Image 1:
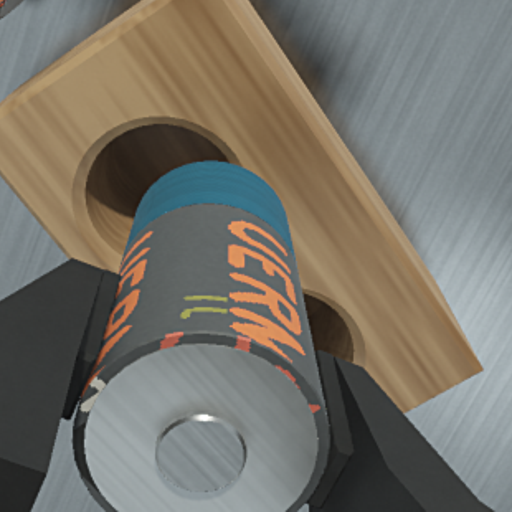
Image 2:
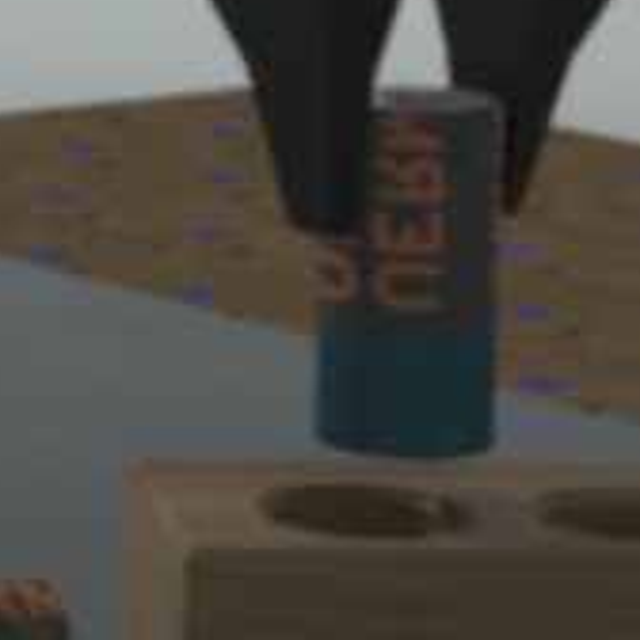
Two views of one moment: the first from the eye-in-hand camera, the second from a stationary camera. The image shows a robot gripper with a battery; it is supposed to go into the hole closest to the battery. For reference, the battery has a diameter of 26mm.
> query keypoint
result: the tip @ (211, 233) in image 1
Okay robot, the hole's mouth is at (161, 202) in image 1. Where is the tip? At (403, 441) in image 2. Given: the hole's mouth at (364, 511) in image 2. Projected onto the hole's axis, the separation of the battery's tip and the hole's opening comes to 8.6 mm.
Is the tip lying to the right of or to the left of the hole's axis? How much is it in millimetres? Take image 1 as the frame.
Right, 9.3 mm
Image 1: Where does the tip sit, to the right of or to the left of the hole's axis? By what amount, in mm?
Right, 9.3 mm
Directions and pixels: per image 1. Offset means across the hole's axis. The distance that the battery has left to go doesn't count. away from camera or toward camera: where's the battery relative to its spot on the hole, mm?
away from camera, 0.7 mm
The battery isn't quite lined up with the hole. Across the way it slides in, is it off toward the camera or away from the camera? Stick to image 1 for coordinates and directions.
away
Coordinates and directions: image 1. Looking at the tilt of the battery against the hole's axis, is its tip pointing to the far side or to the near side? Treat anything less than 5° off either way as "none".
none
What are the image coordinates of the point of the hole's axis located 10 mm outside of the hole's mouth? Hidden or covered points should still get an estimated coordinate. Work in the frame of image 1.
(155, 226)
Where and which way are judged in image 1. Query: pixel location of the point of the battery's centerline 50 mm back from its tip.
(201, 447)
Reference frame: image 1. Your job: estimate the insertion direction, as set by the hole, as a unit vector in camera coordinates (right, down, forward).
[0.00, -0.28, 0.96]
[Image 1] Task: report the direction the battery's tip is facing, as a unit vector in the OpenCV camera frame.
[-0.01, -0.27, 0.96]
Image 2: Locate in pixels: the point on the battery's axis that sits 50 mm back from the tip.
(412, 97)
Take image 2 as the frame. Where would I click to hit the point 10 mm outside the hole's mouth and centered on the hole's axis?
(367, 441)
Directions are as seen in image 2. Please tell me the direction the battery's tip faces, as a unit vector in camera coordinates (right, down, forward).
[-0.02, 1.00, 0.02]
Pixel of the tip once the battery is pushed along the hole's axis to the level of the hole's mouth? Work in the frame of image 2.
(402, 500)
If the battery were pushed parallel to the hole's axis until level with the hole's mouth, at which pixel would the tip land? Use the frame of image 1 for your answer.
(212, 212)
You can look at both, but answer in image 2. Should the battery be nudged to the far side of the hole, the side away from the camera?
No
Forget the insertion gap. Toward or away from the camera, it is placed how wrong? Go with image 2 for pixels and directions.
Too far away from the camera
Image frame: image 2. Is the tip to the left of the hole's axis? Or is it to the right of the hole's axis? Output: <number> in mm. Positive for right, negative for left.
5.3
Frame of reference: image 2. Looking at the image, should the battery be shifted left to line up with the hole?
Yes
